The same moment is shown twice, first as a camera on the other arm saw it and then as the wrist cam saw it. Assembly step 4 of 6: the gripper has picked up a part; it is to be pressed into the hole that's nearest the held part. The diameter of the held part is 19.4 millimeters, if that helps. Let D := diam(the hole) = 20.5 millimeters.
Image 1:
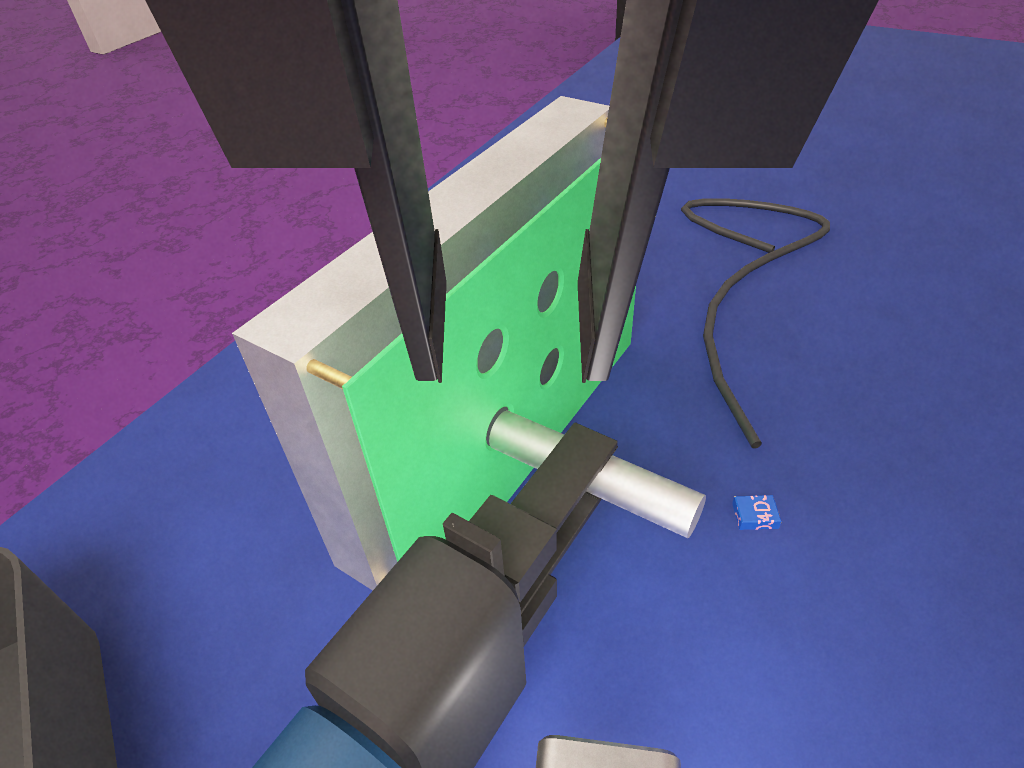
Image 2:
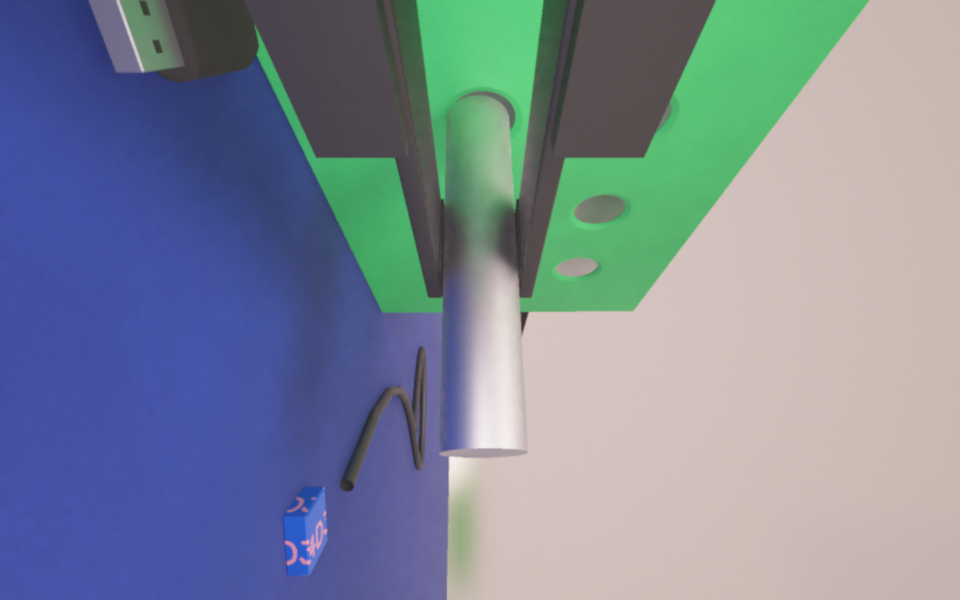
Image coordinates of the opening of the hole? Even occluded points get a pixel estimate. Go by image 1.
(500, 427)
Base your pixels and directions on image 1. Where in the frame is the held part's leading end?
(500, 429)
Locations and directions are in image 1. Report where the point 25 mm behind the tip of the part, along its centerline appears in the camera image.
(546, 449)
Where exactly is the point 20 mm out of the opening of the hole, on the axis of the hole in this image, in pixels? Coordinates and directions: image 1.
(536, 443)
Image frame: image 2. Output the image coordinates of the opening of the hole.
(482, 120)
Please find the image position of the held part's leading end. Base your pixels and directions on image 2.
(477, 121)
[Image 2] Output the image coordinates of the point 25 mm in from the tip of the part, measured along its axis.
(478, 186)
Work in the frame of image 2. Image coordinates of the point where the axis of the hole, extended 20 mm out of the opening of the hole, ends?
(483, 171)
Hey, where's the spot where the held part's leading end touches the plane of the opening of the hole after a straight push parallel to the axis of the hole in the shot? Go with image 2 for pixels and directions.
(477, 120)
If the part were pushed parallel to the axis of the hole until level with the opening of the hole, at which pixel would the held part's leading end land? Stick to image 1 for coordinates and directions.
(500, 429)
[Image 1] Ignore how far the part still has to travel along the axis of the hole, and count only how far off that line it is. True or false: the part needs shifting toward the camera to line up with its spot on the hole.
True
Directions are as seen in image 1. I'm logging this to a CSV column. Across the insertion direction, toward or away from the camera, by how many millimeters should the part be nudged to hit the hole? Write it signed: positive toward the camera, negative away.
1.2
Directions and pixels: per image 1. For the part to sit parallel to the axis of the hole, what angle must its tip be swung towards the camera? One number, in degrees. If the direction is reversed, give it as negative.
0
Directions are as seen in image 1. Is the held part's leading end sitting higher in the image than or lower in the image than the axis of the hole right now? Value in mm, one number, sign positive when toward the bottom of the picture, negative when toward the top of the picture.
0.9
